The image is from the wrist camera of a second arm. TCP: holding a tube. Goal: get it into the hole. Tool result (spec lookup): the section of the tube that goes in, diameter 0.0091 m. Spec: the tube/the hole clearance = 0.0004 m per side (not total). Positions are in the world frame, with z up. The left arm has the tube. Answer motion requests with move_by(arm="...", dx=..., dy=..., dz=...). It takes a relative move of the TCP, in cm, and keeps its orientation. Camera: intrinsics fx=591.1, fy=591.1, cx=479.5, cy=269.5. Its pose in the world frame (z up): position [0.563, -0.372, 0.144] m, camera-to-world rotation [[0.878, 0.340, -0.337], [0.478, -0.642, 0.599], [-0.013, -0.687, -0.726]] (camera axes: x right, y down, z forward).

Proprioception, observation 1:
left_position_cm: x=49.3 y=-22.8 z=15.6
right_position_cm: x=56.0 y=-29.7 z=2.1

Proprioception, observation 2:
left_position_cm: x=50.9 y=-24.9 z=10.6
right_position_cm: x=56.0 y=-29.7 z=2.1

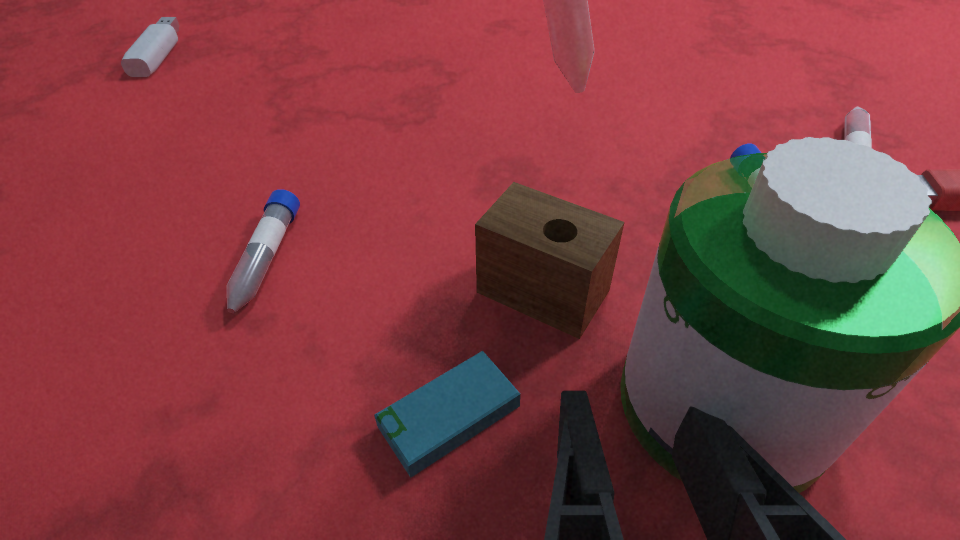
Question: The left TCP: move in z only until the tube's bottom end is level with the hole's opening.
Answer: move_by(arm="left", dx=0.0, dy=0.0, dz=-4.4)
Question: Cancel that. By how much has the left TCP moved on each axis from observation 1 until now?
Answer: x=1.6 y=-2.1 z=-5.0
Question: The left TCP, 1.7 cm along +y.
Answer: move_by(arm="left", dx=0.0, dy=1.7, dz=0.0)
